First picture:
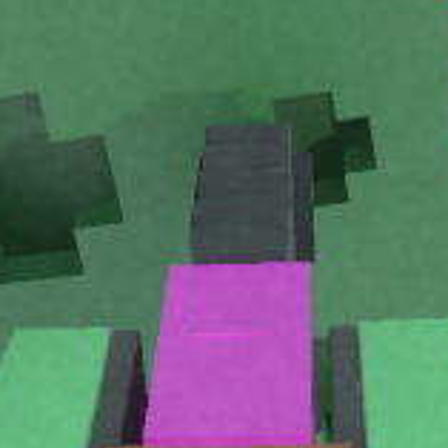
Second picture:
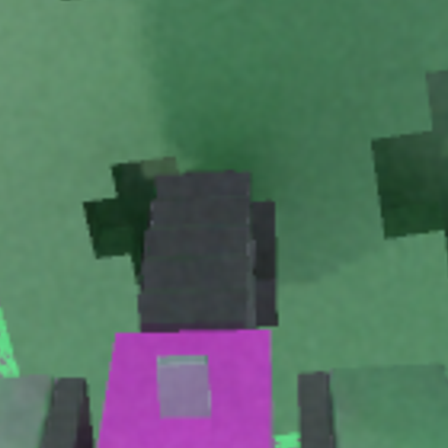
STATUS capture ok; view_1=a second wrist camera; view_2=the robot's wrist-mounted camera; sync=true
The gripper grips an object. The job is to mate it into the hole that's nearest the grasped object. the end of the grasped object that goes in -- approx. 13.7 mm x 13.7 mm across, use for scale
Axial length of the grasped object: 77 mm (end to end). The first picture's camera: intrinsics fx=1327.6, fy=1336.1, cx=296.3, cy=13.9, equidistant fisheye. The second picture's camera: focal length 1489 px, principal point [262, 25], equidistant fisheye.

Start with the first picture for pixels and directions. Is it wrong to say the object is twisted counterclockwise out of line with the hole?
Yes
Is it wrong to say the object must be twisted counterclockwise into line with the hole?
No
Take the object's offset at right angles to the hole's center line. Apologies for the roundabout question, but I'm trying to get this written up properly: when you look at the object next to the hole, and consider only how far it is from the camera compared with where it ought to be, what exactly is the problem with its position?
It's too far from the camera
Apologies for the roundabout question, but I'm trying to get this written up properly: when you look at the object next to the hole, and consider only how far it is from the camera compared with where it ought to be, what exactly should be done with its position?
Move it closer to the camera
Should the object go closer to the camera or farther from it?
Closer
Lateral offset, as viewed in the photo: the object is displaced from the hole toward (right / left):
Left
